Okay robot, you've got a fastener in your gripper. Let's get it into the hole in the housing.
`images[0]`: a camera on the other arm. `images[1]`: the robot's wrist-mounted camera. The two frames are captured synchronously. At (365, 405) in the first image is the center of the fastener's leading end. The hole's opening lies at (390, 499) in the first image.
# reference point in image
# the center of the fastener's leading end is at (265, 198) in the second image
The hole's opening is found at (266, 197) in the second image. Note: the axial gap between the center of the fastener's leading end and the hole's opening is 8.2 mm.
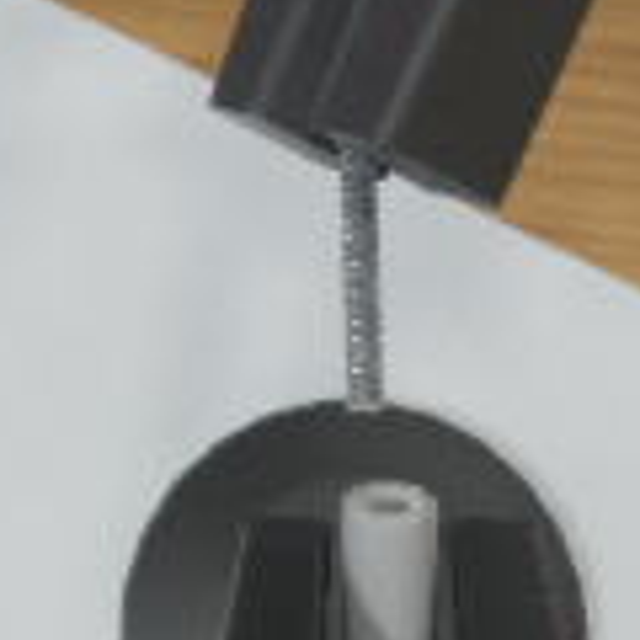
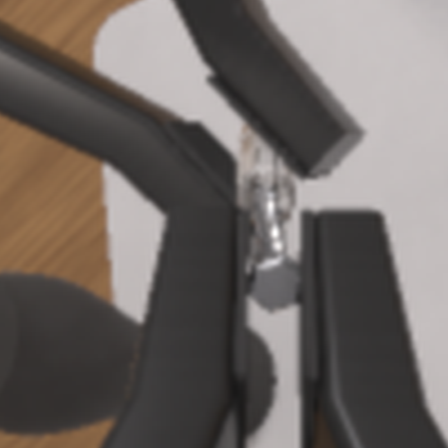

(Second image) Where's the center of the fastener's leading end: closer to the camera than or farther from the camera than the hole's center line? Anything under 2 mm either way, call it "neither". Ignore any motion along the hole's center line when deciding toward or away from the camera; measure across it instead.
closer
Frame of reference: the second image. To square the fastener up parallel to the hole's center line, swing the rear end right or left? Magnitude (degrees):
left, 2°
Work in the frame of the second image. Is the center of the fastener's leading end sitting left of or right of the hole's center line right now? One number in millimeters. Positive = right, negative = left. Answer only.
0
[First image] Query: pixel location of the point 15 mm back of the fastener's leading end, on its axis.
(359, 208)
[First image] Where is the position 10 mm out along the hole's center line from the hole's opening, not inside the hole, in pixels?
(390, 374)
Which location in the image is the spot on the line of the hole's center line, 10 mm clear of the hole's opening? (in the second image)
(267, 227)
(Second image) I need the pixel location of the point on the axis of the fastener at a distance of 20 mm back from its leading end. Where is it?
(273, 266)
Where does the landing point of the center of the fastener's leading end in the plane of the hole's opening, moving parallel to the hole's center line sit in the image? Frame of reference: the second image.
(265, 175)
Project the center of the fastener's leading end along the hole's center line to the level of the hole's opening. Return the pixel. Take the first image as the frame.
(366, 509)
